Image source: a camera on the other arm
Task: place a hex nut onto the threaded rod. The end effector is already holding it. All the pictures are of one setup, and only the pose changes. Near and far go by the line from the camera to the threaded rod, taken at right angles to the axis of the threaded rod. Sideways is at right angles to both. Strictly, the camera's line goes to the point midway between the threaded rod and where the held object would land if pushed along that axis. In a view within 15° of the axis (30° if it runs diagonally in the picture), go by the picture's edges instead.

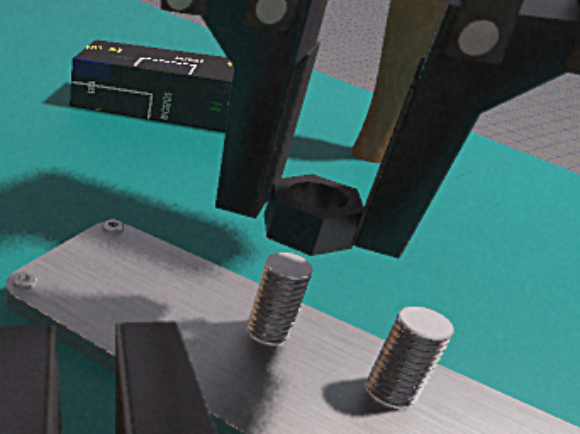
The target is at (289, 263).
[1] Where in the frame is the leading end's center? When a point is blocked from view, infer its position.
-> (305, 232)
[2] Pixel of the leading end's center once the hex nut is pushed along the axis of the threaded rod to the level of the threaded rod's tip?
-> (293, 269)
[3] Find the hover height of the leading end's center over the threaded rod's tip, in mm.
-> 9

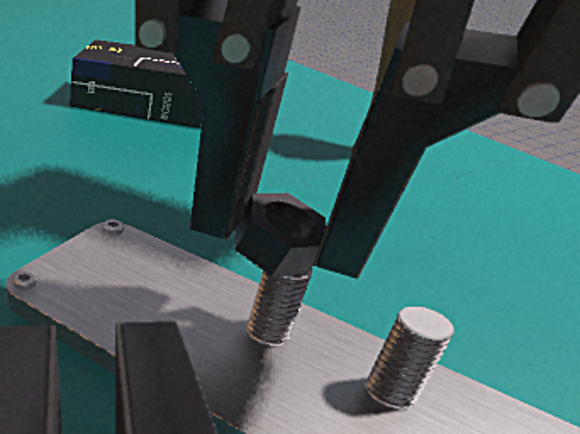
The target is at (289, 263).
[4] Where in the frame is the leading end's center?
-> (270, 248)
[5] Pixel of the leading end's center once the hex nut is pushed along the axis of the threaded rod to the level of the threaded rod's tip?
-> (267, 257)
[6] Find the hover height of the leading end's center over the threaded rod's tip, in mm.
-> 2

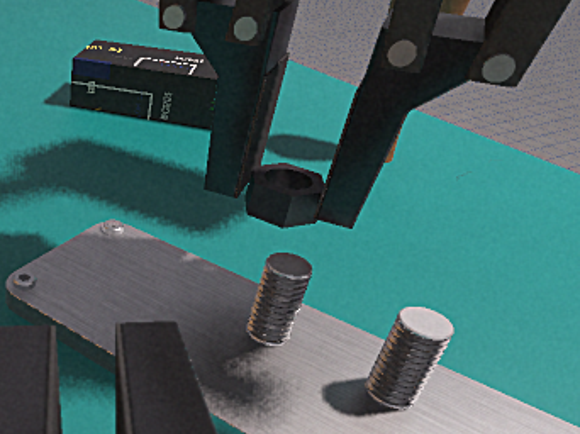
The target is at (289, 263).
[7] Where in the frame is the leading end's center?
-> (279, 210)
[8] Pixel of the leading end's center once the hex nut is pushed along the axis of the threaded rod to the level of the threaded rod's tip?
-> (279, 210)
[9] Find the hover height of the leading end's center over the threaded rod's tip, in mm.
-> 0

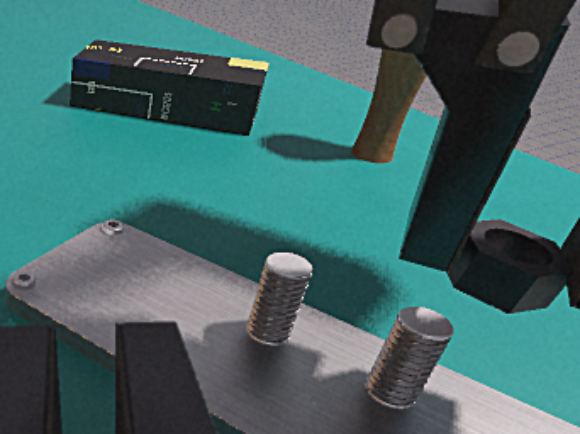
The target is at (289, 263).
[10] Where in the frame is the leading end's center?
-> (490, 283)
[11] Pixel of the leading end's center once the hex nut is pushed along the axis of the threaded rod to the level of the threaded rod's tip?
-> (470, 318)
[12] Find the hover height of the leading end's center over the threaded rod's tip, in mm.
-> 8

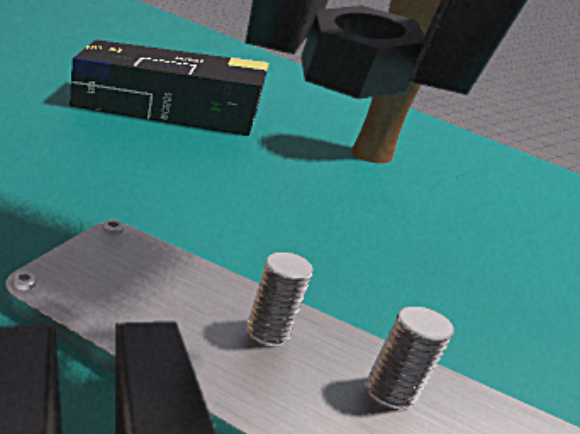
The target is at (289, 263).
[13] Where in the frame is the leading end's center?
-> (350, 75)
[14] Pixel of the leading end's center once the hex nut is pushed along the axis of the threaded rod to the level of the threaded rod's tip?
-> (287, 270)
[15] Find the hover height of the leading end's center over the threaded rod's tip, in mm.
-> 41

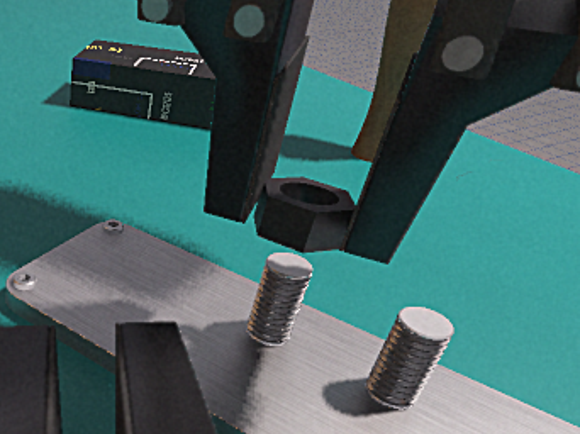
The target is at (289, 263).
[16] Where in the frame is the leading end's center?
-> (296, 233)
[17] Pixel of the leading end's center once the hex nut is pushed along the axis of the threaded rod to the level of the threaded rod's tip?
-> (282, 275)
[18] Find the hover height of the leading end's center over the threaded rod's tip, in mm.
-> 10

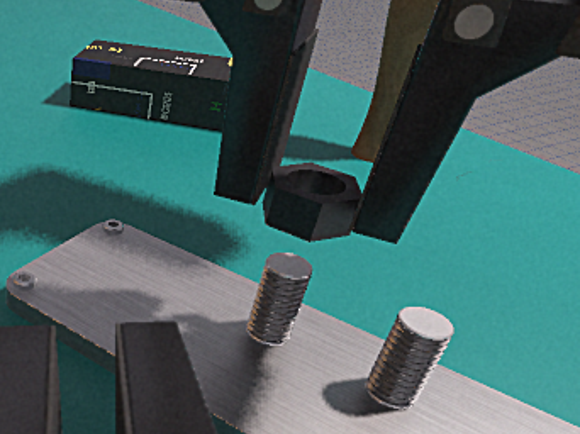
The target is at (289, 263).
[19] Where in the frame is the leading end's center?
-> (303, 219)
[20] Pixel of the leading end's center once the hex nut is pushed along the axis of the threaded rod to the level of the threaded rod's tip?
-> (289, 263)
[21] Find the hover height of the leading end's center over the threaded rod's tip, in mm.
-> 11

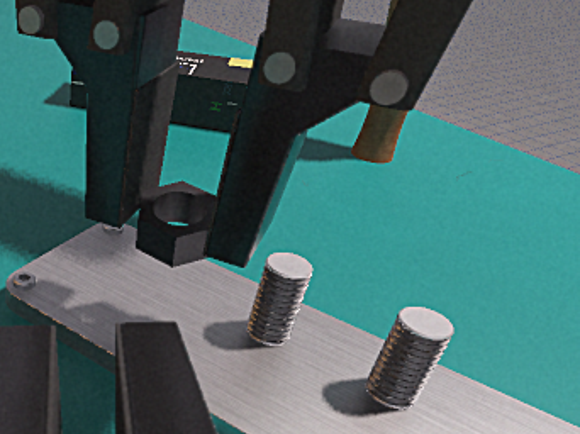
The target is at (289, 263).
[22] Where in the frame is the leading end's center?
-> (175, 238)
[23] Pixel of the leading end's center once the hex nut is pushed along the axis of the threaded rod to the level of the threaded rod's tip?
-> (172, 252)
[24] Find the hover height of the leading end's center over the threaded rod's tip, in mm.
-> 3
